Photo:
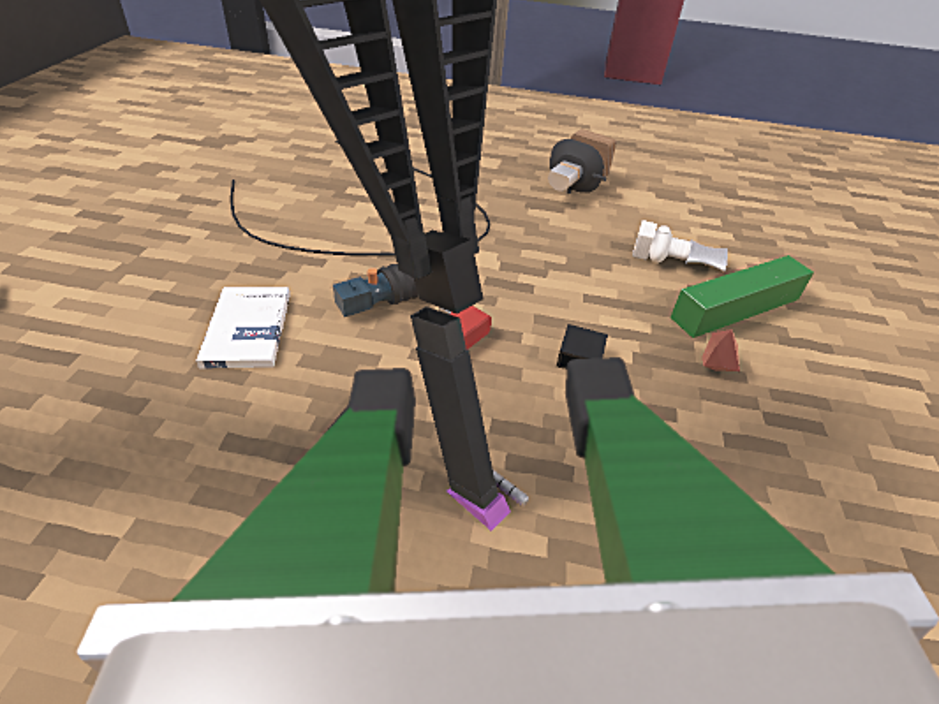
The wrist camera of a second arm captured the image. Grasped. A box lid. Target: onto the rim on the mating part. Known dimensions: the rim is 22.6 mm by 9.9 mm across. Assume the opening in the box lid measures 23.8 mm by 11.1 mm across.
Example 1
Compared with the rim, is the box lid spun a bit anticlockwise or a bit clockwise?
clockwise
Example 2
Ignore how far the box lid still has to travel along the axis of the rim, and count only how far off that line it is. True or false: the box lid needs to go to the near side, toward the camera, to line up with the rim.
True
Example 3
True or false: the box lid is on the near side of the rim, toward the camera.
False
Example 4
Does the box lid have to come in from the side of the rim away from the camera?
Yes
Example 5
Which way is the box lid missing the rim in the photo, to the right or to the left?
It's missing it to the right.
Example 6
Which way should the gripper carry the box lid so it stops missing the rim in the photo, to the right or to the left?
It should carry it to the left.
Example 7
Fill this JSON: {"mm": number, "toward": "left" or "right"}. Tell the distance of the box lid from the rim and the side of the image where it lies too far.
{"mm": 9, "toward": "right"}
